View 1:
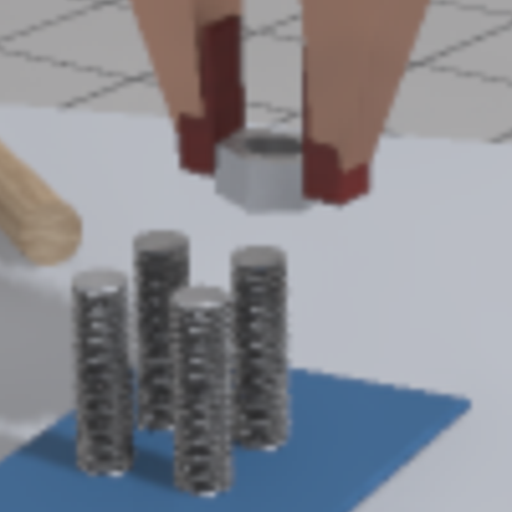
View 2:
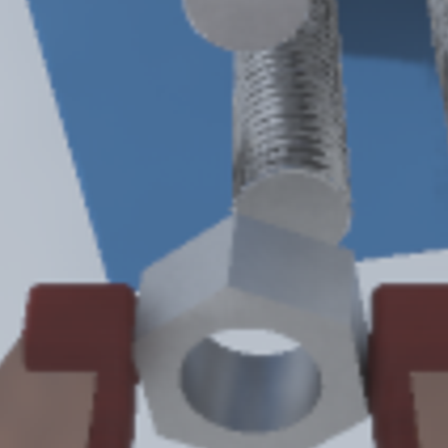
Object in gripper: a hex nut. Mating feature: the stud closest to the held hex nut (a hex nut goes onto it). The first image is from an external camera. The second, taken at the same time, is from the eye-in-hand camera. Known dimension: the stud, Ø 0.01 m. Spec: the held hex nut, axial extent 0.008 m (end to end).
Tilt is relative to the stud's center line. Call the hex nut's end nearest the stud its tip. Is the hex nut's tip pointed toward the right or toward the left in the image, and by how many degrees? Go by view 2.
Toward the right, 4°
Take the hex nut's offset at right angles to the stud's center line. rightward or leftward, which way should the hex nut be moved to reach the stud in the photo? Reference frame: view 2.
rightward
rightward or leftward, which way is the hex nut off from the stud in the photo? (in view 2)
leftward
